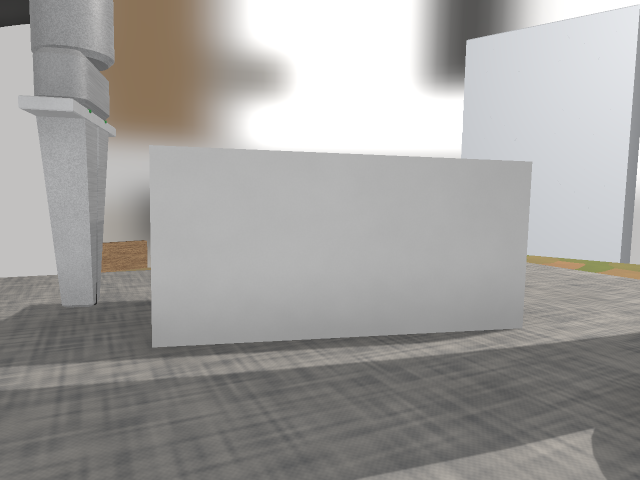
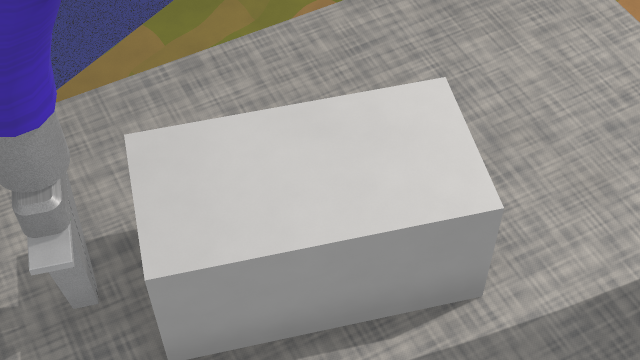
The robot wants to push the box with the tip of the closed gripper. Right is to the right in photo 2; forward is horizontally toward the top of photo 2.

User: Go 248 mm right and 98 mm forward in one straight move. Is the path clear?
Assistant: No
